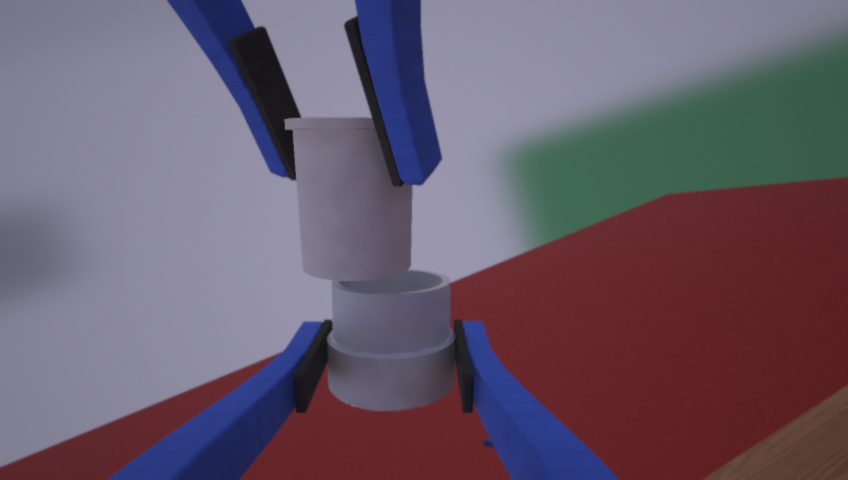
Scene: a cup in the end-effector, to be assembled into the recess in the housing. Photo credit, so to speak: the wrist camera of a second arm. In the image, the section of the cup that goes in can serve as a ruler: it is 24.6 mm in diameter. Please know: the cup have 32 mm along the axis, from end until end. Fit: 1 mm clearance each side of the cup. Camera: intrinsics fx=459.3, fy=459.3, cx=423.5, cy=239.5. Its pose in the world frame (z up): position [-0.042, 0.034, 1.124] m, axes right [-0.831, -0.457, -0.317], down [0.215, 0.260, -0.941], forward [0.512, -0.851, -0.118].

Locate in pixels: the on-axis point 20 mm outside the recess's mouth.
(390, 202)

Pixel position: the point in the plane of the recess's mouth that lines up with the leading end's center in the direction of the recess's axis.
(358, 291)

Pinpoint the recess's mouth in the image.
(391, 280)

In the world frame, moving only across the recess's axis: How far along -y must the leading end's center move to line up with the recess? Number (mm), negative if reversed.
13.9

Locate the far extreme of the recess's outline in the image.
(389, 269)

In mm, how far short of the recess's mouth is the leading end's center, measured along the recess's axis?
6.2 mm

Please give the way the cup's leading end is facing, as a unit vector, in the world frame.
[0.32, 0.08, -0.94]

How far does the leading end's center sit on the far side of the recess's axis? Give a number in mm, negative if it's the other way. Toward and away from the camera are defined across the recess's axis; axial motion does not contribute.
-11.5

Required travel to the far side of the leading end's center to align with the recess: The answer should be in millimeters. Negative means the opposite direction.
11.5

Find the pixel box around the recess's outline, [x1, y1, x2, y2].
[339, 269, 442, 292]

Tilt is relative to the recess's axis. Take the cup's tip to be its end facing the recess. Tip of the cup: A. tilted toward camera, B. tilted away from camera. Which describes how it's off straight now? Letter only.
B

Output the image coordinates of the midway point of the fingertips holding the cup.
(353, 173)

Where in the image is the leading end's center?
(357, 265)

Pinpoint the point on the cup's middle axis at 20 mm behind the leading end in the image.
(355, 178)

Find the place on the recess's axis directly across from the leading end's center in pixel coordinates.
(391, 256)

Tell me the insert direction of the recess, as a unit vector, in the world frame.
[0.28, 0.15, -0.95]

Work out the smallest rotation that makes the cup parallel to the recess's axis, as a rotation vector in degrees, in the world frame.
[4, 2, 1]
